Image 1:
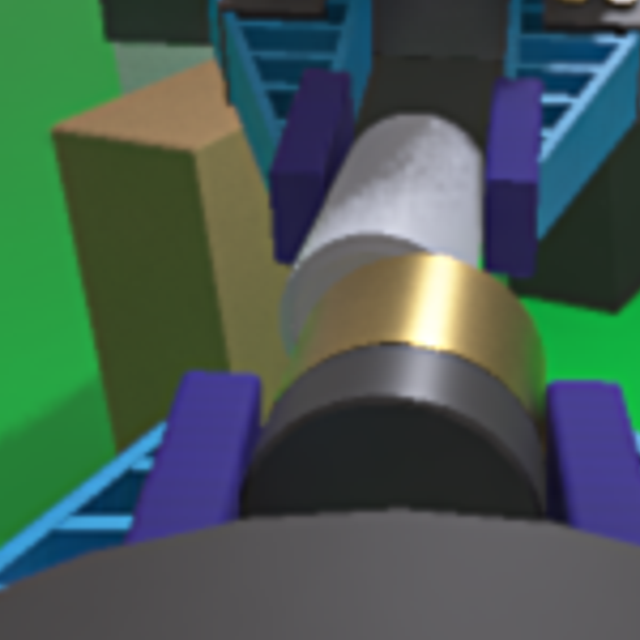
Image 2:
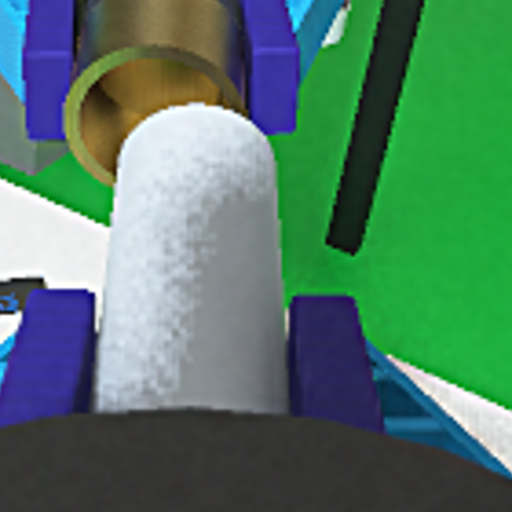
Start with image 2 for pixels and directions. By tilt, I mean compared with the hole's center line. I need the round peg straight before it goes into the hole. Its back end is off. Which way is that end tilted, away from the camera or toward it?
Away from the camera.
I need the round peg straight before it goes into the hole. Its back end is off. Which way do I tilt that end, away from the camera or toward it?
Toward the camera.
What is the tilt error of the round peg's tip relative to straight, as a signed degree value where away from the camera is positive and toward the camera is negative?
-2°
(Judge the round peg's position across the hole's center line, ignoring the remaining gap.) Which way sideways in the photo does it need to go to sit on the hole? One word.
left
